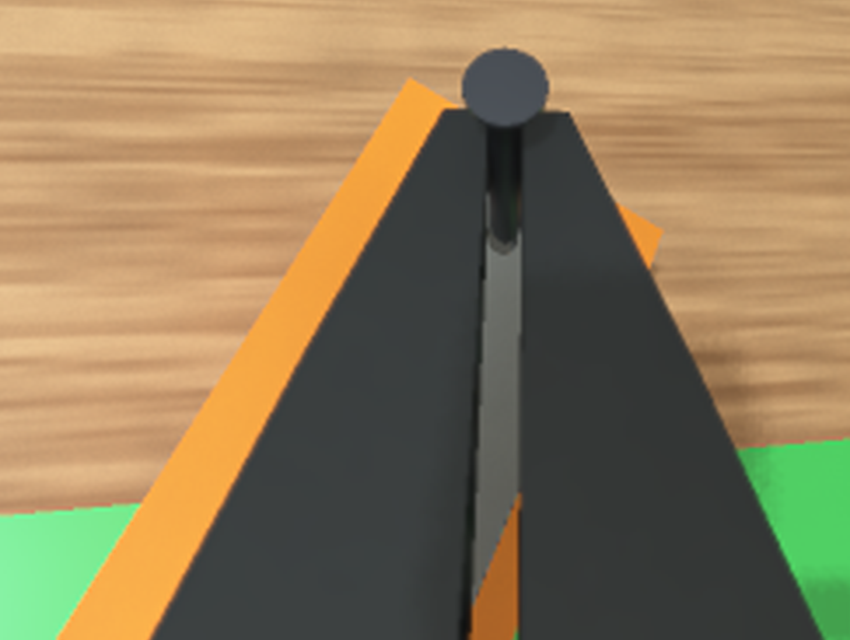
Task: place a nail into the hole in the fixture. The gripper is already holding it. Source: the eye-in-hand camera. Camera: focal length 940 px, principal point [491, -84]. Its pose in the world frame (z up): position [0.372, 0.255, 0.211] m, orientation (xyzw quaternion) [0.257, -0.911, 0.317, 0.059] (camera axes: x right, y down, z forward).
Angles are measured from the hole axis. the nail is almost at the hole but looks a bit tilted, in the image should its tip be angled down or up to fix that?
its tip should be angled up.
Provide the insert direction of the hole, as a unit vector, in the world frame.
[0.00, 0.00, -1.00]
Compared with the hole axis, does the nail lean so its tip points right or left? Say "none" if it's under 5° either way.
Right
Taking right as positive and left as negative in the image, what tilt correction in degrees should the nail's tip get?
-16.4°
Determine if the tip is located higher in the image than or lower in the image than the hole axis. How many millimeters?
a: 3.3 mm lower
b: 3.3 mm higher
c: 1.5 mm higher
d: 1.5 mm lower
a
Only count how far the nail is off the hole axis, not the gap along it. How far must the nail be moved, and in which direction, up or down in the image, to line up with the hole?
3.3 mm up
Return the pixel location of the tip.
[505, 243]
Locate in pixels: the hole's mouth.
[502, 238]
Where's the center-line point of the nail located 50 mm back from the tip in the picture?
[505, 94]
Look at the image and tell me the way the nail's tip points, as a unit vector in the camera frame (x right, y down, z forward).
[0.01, 0.64, 0.77]
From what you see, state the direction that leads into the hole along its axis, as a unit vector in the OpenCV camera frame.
[-0.27, 0.55, 0.79]
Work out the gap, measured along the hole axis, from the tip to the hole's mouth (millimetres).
8.8 mm
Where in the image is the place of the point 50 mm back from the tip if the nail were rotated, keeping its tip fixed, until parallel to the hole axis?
[620, 133]
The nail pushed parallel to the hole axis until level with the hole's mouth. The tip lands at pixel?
[491, 256]
